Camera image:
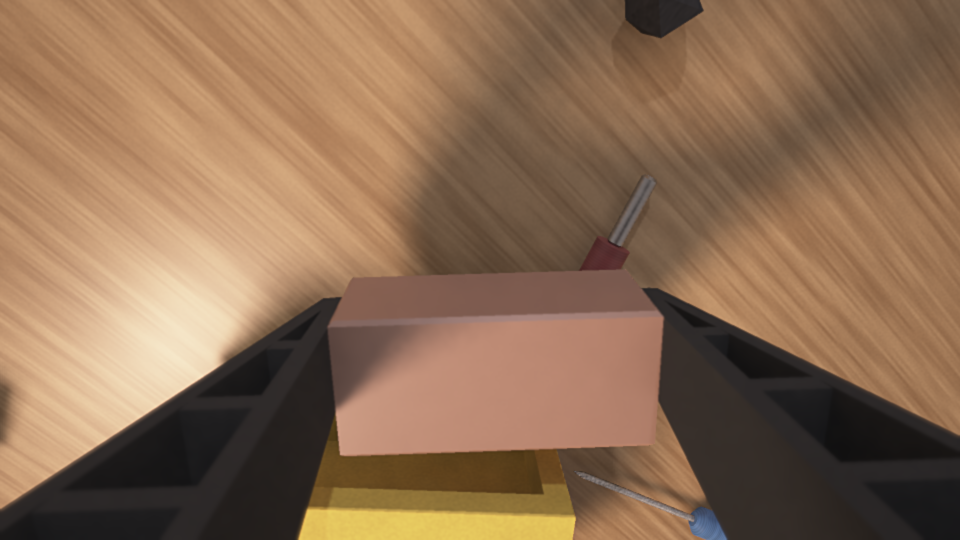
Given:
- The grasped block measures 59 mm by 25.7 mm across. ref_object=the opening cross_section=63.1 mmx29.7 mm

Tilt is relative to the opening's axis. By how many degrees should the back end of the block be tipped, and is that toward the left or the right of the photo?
6°, toward the right.
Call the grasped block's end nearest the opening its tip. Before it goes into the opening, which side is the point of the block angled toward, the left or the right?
It's angled toward the right.
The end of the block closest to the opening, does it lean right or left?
It leans right.
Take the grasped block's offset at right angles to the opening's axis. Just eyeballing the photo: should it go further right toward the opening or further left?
It should go further left.
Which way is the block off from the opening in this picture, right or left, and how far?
Right, 21.4 mm
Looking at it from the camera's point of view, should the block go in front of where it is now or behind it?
behind
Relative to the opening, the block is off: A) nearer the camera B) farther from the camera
A
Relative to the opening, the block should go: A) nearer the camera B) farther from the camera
B
